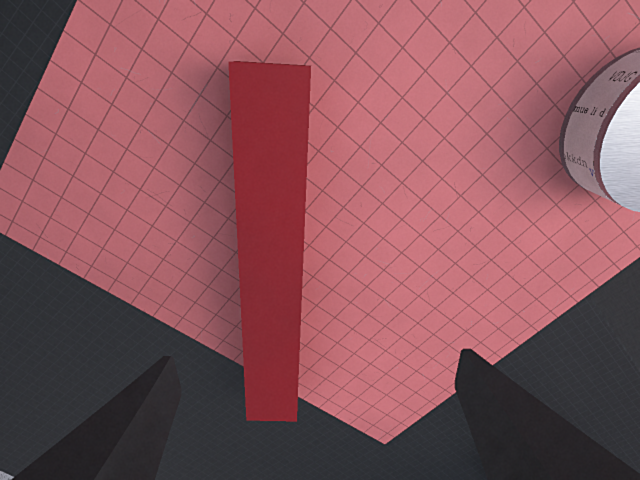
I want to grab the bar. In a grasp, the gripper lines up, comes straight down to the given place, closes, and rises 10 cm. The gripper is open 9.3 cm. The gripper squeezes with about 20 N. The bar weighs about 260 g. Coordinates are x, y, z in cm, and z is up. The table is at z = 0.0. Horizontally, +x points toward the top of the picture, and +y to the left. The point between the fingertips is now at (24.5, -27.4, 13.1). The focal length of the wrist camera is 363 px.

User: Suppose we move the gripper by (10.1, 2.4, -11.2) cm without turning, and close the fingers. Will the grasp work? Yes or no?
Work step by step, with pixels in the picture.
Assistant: Open fingertips: (168, 42) and (361, 39)
Their height above the table: 1.9 cm
Way in: clear.
The fingers overlap it by 1.0 cm from their tips.
They only catch its edge, so the first finger pushes it aside.
Answer: No

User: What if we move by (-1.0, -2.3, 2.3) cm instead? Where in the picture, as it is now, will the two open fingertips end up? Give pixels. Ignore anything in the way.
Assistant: (236, 460) and (558, 451)

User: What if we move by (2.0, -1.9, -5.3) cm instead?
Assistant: (253, 245) and (465, 240)

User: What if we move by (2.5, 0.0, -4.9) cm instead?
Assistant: (205, 239) and (425, 235)

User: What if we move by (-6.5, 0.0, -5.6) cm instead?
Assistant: (232, 382) and (401, 378)
